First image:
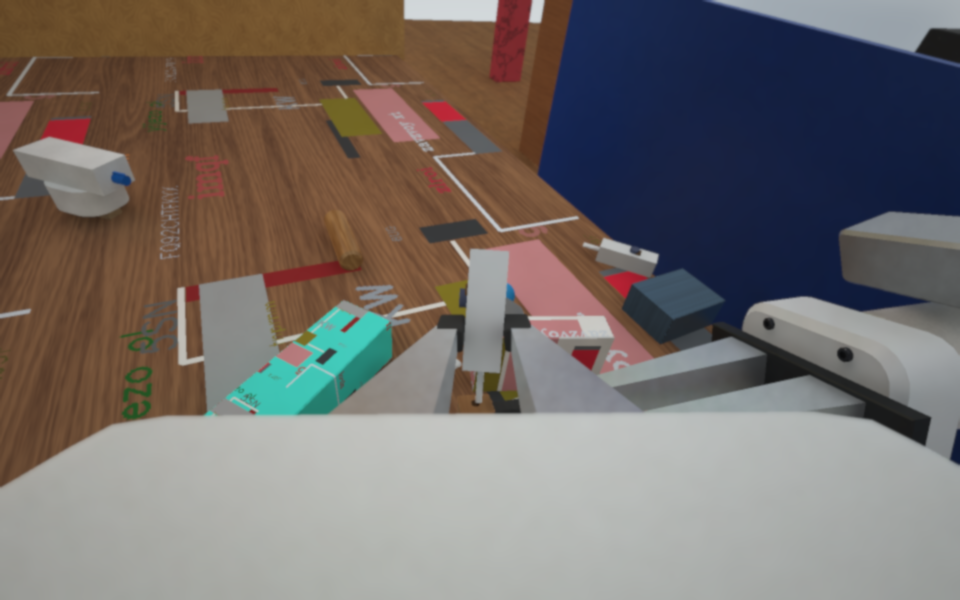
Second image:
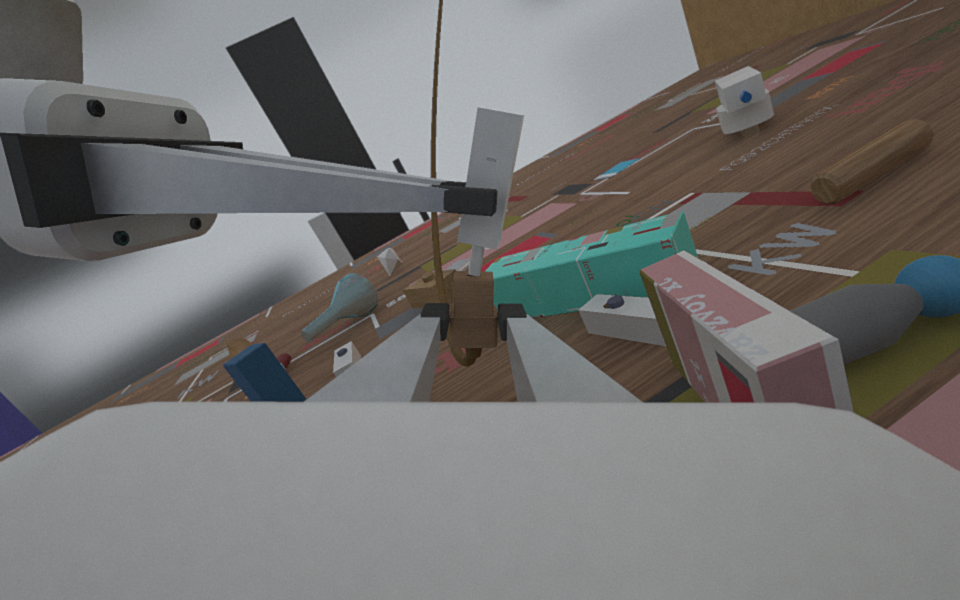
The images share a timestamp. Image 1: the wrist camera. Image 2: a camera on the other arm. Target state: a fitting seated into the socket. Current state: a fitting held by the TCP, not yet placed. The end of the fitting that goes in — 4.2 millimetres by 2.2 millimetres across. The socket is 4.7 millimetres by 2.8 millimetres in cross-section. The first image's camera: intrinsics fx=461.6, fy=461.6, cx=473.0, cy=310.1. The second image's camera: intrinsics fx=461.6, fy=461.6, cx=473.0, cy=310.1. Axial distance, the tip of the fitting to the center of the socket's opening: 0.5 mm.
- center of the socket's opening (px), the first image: (475, 403)
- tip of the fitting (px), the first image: (478, 401)
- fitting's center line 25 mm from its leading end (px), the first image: (483, 329)
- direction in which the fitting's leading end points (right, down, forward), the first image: [-0.07, 0.99, 0.11]
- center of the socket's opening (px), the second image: (473, 275)
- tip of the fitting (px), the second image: (473, 274)
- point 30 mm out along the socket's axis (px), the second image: (473, 184)
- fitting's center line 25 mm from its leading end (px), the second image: (486, 201)
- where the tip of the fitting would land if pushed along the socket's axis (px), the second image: (473, 275)
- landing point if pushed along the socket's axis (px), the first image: (478, 402)
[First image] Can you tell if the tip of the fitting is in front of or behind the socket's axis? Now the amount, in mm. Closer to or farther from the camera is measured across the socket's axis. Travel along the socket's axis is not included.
0.2 mm behind
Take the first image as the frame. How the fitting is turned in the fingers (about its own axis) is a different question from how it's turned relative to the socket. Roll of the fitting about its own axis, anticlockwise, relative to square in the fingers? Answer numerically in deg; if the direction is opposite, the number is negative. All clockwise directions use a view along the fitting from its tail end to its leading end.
0
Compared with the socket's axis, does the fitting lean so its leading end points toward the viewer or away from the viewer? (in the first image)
toward
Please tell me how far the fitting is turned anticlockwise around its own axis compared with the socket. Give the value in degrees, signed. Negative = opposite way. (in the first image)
-9
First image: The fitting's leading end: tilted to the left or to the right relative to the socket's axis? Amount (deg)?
4 degrees left
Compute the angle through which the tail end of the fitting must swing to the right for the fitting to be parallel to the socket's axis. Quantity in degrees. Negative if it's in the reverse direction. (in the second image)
-9
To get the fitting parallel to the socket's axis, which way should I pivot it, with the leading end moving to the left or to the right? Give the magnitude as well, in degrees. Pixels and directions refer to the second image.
9 degrees right
